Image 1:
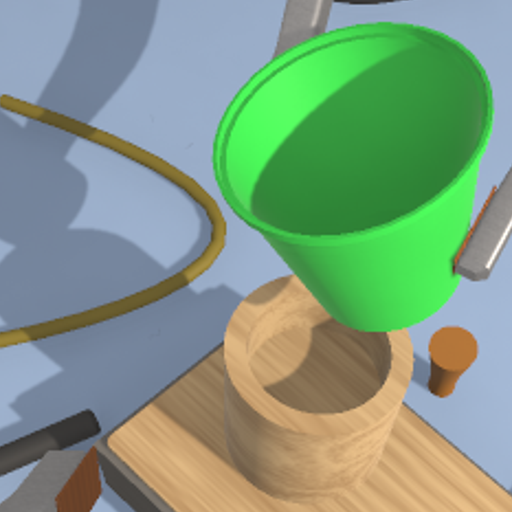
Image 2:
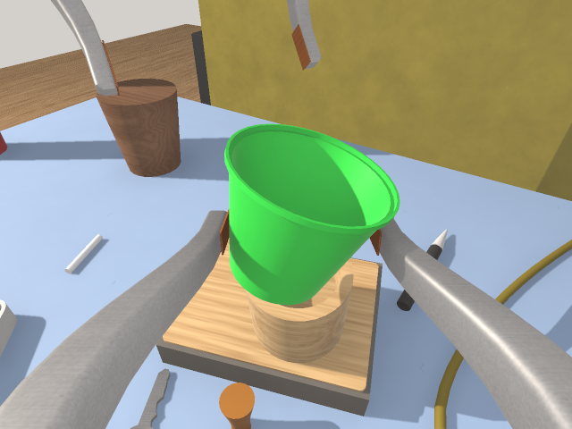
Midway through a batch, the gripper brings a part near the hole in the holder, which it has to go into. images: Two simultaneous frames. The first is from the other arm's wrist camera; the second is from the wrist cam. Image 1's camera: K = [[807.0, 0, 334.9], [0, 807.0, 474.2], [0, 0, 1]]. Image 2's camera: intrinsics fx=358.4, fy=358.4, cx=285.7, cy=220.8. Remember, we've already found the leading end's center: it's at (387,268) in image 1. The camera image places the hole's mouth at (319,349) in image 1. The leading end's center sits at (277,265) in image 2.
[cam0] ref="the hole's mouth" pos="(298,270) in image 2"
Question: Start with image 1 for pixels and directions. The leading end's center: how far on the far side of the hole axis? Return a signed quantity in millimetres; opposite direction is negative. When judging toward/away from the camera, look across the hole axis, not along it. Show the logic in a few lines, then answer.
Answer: Image 1: leading end at (387,268), hole at (319,349)
Image 2: leading end at (277,265), hole at (298,270)
Let g be the gap along the axis, d the offset away from image 1's camera, and s the offset to the right in image 1
s ≈ 13.5 mm
In image 1 it looks 25.0 mm out along the axis: 0.55 g + 0.83 d - 0.04 s = 25.0
In image 2 it looks 2.0 mm out along the axis: 0.56 g - 0.79 d - 0.25 s = 2.0
Solving: g = 27.4 mm, d = 12.6 mm
So: 12.6
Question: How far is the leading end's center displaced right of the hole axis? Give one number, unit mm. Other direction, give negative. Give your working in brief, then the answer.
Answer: Leading end at (387,268), hole at (319,349)
Gap along the axis ≈ 27.4 mm
Pushed straight in, it lands at (371,326)
Its miss has a component of 45.1 px right
Scale that way ≈ 3.34 px/mm
Offset = 45.1 / 3.34 = 13.5 mm
So: 13.5
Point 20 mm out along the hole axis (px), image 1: (327,309)
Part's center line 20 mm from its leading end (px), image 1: (373,218)
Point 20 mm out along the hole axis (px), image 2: (298,246)
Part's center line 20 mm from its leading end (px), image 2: (290,231)
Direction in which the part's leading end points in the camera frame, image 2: [-0.28, 0.75, 0.60]
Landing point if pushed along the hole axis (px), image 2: (279,298)
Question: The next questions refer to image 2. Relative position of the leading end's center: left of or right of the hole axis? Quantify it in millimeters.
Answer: Left, 9.8 mm
